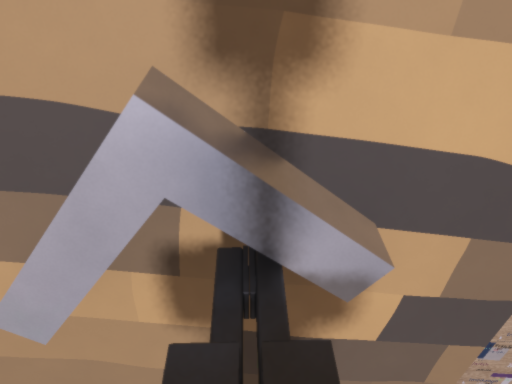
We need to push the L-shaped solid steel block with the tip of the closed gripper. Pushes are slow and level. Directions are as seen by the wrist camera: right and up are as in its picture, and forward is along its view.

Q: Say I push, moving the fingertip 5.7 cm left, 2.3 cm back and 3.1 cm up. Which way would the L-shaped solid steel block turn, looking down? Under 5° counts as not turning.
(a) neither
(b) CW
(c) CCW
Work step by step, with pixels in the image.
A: The push goes from [248, 257] to [85, 180].
In the image, it goes mostly left.
The center of mass is at [170, 219].
The push's line passes through the center of mass.
Pushing left, through the center of mass, slides it with almost no turn.
Answer: a
